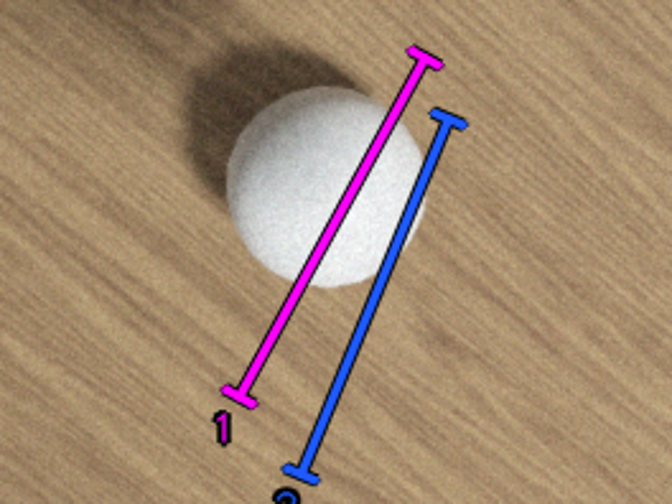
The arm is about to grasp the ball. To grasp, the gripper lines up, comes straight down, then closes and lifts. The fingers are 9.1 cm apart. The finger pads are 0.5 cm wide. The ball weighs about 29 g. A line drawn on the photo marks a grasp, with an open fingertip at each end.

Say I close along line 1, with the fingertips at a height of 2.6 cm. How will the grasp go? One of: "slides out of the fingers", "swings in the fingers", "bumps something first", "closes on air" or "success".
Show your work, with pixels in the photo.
Open fingertips: (239, 396) and (425, 58)
Way in: clear.
The fingers overlap it by 1.9 cm from their tips.
Width at the pads: 4.3 cm
Once gripped, the pads press on it about 15° from head-on.
Weight: about 29 g
Center of mass: (326, 186), 0.6 cm horizontally from the middle of where it's gripped
The pads can hold that.
Answer: success
